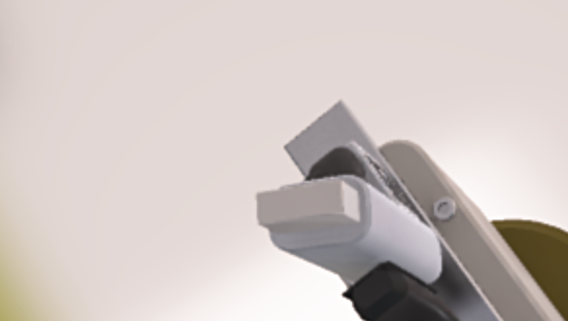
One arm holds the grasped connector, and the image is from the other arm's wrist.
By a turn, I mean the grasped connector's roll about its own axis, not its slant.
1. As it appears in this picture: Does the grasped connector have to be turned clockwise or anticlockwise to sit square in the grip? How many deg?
Anticlockwise, 32°
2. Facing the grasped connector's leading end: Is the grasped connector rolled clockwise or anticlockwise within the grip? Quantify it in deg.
Clockwise, 32°
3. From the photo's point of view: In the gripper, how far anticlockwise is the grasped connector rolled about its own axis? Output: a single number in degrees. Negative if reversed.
-32
